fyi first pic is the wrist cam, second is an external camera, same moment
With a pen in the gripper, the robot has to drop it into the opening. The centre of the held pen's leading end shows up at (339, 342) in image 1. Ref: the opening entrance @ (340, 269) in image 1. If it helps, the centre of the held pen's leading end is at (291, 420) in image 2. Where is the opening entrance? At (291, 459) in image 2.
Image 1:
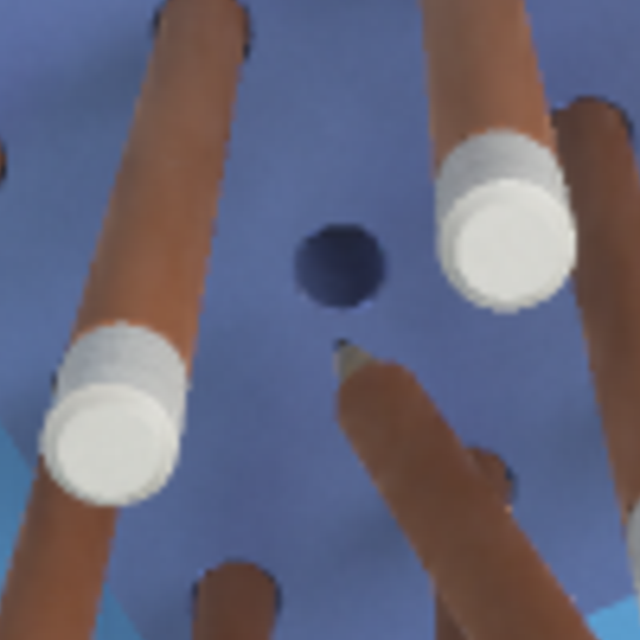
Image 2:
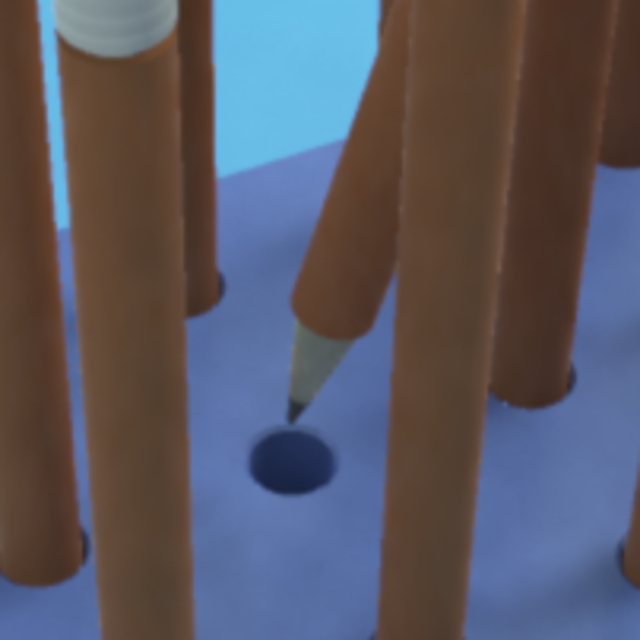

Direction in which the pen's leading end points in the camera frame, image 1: [-0.28, -0.36, 0.89]
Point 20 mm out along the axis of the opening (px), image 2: (293, 312)
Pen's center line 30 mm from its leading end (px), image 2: (378, 185)
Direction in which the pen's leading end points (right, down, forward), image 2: [-0.24, 0.63, 0.74]
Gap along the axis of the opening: 9.4 mm
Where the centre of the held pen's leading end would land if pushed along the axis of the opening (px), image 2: (290, 487)
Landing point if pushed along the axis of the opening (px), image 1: (340, 305)

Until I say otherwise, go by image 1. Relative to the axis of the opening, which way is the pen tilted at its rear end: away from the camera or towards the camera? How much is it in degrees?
Towards, 1°

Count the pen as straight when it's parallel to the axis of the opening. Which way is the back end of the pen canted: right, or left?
It's canted right.

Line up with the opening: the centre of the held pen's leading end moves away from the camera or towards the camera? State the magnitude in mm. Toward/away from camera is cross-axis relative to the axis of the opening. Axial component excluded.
Towards, 3.6 mm

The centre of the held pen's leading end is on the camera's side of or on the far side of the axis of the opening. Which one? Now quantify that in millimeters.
Far side, 3.6 mm
